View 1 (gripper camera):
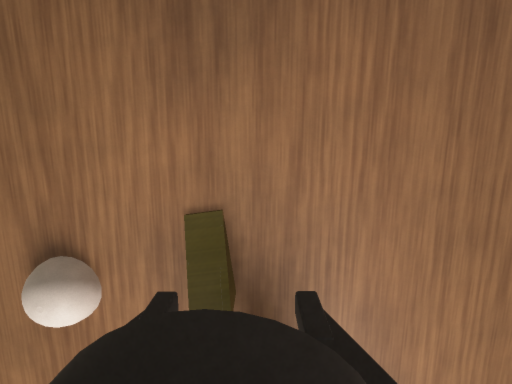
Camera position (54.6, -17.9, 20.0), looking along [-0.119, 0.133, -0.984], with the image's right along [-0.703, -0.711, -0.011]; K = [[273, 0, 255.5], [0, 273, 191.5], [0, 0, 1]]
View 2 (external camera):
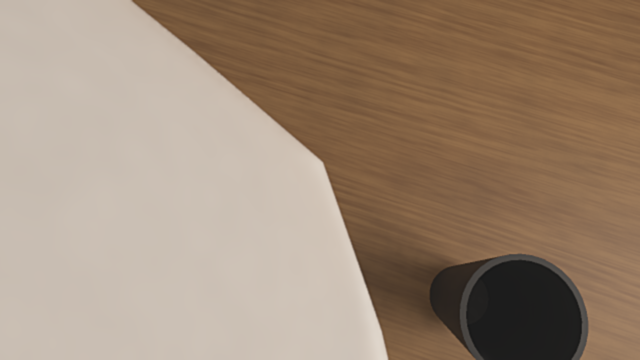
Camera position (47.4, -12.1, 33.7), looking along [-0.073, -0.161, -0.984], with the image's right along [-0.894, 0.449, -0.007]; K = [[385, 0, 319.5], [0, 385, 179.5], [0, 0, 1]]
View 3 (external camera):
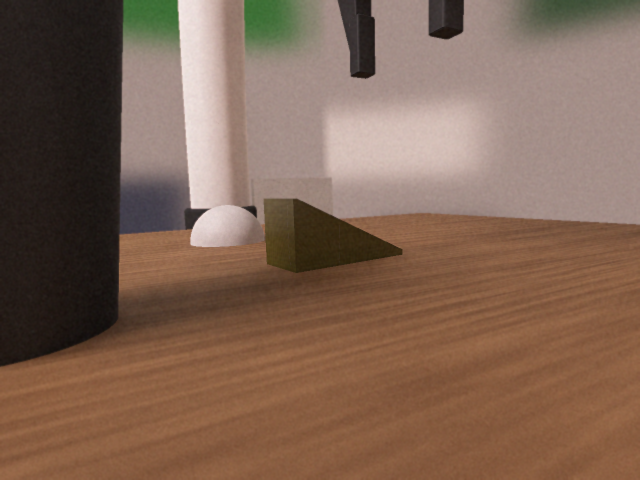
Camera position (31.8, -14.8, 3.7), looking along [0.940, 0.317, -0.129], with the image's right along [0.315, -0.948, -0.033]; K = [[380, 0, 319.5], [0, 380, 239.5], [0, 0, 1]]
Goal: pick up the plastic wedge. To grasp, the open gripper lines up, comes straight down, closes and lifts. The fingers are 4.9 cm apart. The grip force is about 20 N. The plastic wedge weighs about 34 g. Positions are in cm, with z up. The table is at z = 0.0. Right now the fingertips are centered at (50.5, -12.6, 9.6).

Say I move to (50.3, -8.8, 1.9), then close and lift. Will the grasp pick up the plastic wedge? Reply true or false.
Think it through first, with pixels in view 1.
Open fingertips: (176, 277) and (244, 277)
Their height above the table: 1.9 cm
Way in: clear.
The fingers overlap it by 0.7 cm from their tips.
Width at the pads: 2.9 cm
Once gripped, the pads press on it about 5° from head-on.
Weight: about 34 g
Center of mass: (210, 272), 0.1 cm horizontally from the middle of where it's gripped
The pads can hold that.
Answer: true

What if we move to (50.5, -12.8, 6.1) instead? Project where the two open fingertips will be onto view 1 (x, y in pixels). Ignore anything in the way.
(199, 264) and (288, 263)

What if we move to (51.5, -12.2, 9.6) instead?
(153, 292) and (270, 292)

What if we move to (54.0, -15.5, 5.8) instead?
(186, 183) and (279, 183)

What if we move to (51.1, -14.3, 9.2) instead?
(198, 263) and (313, 263)
